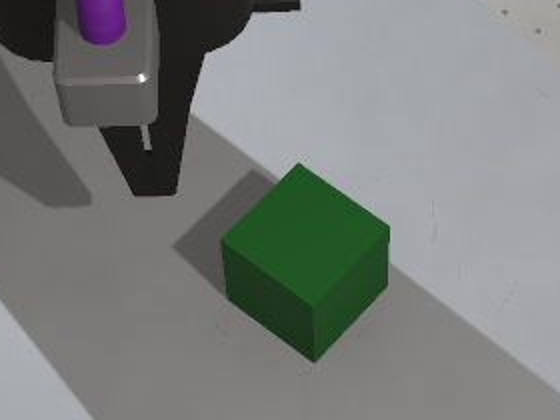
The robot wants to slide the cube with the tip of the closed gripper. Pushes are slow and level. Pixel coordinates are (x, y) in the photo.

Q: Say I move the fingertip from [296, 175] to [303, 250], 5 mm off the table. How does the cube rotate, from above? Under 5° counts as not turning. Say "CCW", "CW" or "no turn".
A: no turn
